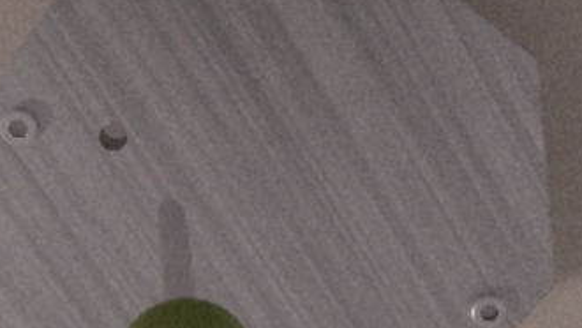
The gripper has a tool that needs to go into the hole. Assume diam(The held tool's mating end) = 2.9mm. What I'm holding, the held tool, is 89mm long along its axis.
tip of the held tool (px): (168, 198)
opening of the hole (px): (113, 137)
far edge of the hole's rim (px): (110, 150)
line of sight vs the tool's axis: 20°
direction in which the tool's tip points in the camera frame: [-0.10, -0.32, 0.94]
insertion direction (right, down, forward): [-0.02, -0.33, 0.94]
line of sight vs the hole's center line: 19°
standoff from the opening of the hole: 36 mm
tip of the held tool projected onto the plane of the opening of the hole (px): (182, 97)
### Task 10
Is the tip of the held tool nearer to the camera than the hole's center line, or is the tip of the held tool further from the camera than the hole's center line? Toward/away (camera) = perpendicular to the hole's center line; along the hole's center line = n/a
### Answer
nearer
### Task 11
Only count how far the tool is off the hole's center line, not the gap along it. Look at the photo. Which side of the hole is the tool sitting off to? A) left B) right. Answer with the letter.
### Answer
B
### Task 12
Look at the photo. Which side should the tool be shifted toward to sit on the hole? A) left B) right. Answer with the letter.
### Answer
A
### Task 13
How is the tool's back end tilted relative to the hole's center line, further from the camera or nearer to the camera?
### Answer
nearer
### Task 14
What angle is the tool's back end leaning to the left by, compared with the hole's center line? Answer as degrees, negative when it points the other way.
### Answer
-4
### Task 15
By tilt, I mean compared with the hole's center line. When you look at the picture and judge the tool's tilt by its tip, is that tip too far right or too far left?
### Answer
The tip is too far left.
